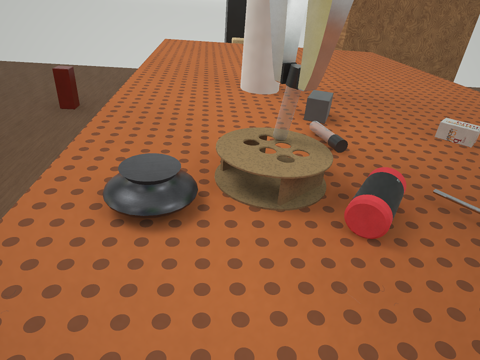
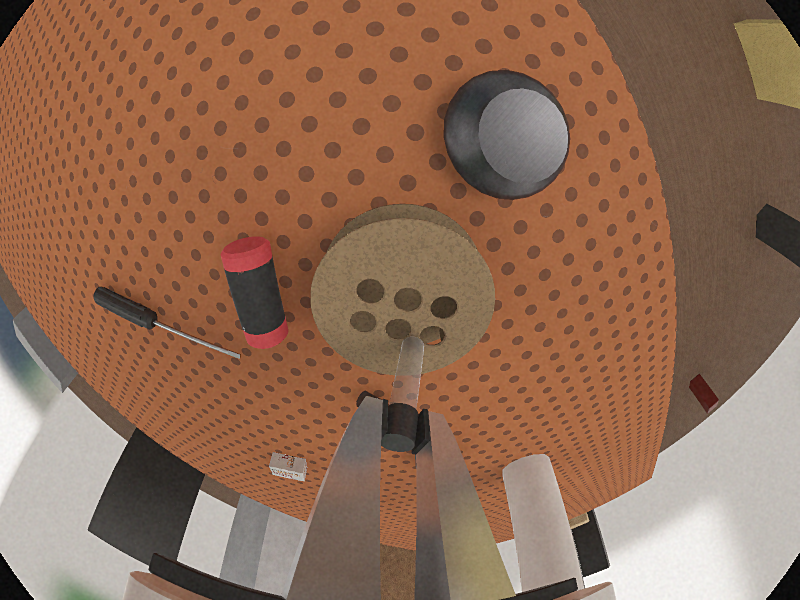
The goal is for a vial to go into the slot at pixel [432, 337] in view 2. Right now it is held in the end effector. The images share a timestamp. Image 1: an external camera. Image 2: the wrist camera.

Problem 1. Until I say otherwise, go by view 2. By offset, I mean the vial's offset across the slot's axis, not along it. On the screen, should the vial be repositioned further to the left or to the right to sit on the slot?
It should be repositioned further to the right.

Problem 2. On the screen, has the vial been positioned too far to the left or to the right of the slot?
It has been positioned too far to the left.

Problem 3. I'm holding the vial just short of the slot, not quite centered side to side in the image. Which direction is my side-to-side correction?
Rightward.

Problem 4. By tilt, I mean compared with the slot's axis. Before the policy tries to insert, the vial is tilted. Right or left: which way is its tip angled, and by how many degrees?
Right, 8 degrees

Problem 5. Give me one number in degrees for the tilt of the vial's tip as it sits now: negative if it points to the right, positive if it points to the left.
-8°

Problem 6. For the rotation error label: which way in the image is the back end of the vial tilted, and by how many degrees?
Left, 8°

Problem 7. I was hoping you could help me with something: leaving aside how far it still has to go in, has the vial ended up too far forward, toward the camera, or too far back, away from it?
back
